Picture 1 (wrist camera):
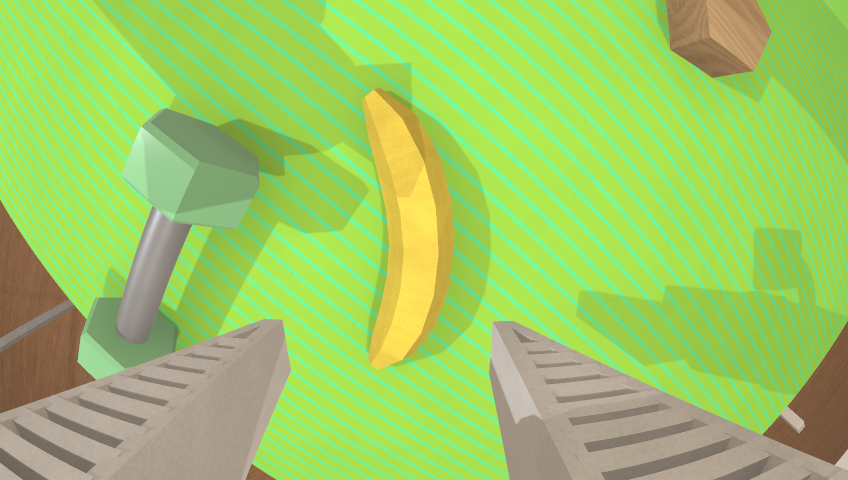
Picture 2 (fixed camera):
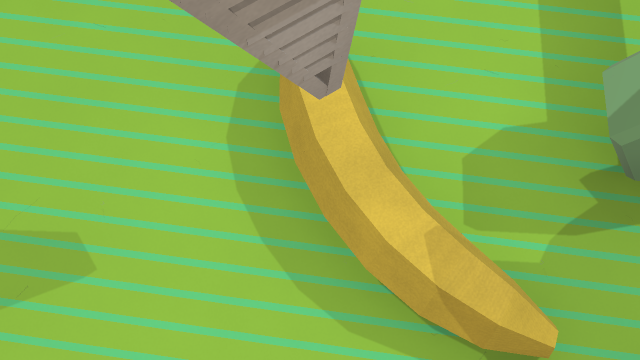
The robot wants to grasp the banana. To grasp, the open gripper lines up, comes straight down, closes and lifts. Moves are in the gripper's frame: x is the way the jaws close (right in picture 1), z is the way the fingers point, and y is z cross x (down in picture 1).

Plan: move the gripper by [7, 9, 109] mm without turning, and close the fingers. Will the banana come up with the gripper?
Yes

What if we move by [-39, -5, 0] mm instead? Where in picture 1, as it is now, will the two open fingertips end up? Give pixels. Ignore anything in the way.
[160, 318] and [325, 330]

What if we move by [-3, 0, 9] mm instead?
[288, 329] and [475, 331]

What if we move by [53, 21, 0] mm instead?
[497, 416] and [657, 395]

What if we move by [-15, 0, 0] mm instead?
[233, 341] and [425, 349]

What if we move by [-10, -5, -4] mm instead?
[242, 333] and [450, 340]

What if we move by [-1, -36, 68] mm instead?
[333, 176] and [462, 174]

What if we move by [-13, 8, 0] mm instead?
[247, 369] and [436, 378]

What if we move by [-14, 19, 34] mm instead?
[290, 344] and [432, 348]
